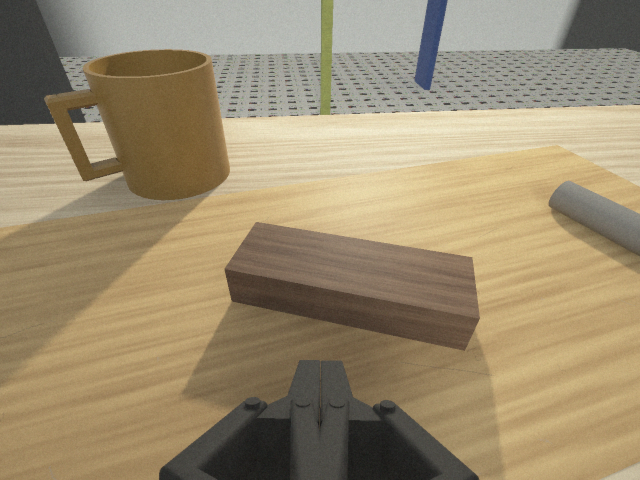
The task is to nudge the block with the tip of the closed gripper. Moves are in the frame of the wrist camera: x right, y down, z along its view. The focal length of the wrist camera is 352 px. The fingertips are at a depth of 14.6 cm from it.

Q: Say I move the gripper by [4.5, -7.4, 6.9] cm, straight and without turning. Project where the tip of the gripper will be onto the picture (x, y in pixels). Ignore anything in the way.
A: [393, 215]

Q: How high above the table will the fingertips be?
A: 2.6 cm

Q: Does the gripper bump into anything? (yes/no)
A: yes
